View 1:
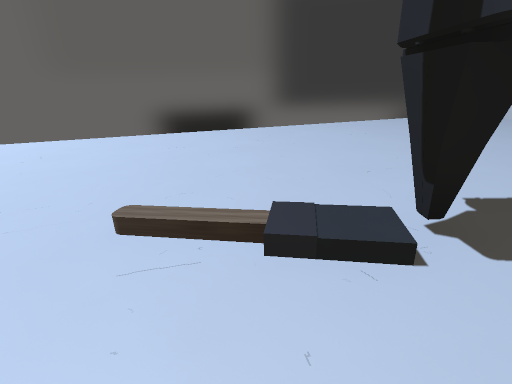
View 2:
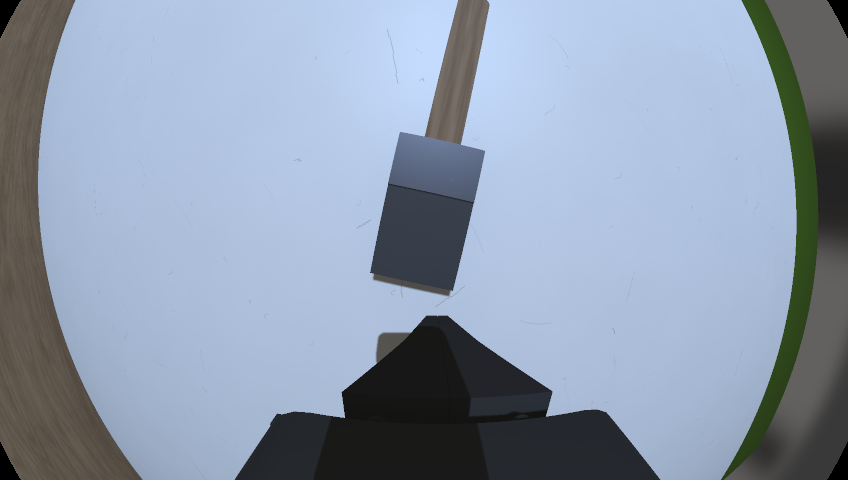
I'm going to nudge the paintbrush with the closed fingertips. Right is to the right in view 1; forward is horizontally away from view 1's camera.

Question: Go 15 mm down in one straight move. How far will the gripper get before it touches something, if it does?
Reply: About 10 mm
